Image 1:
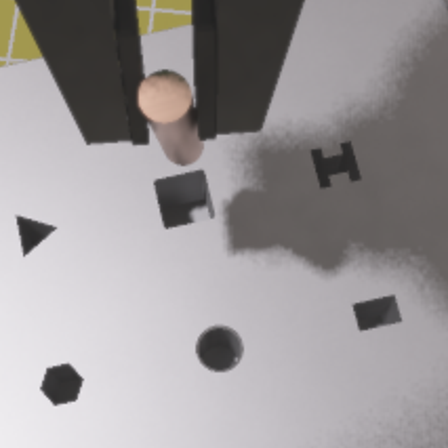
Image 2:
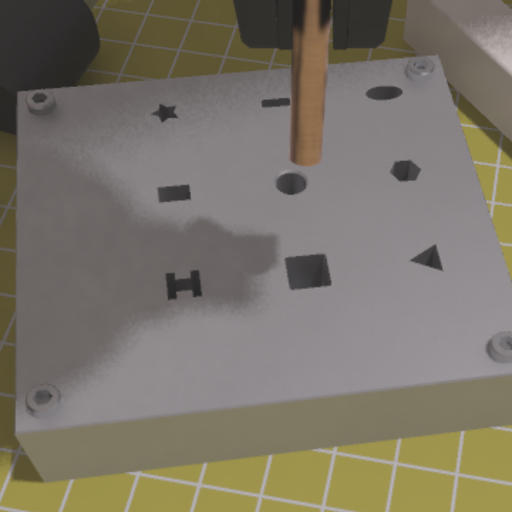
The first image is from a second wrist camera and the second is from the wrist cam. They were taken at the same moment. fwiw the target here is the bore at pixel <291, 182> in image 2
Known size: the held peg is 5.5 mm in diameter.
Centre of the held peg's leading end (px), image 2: [305, 157]
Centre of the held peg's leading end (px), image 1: [183, 145]
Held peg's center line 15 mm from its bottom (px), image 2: [309, 62]

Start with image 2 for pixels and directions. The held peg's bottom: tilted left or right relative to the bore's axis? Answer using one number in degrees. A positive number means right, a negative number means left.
-2

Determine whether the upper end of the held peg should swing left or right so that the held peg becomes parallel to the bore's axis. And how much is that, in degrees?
Left, 2°
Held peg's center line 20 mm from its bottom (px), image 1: [174, 122]
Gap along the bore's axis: 26 mm
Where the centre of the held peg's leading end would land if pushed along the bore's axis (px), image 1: [188, 202]

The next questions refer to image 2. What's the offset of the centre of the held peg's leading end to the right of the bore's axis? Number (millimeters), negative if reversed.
+3

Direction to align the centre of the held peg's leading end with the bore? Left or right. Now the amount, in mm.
Left, 3 mm
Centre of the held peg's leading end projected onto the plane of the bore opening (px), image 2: [304, 269]

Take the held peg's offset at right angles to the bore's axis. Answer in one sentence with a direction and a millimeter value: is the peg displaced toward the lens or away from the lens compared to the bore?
It is displaced 23 mm toward the lens.
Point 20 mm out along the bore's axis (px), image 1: [219, 323]

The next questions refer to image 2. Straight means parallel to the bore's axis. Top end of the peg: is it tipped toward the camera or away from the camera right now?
away
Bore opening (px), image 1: [219, 348]
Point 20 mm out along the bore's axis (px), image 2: [289, 95]

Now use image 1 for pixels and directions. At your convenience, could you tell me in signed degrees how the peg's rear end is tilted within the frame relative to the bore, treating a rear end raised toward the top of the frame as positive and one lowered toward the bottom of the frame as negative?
-12°

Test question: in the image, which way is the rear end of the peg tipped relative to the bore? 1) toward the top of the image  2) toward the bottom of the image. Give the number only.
2
